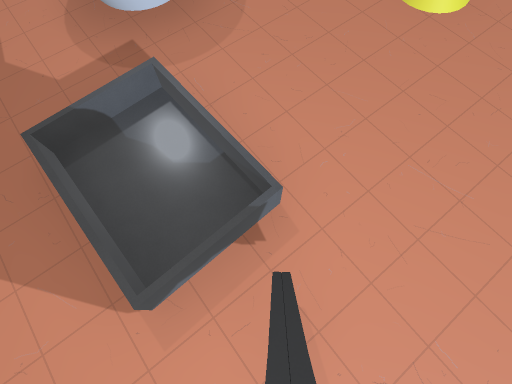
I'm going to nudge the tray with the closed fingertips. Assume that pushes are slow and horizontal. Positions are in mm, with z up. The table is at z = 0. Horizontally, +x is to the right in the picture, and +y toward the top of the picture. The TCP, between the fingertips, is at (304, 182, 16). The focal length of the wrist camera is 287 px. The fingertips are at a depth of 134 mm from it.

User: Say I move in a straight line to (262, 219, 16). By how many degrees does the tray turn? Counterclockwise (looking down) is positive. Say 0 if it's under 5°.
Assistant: 0
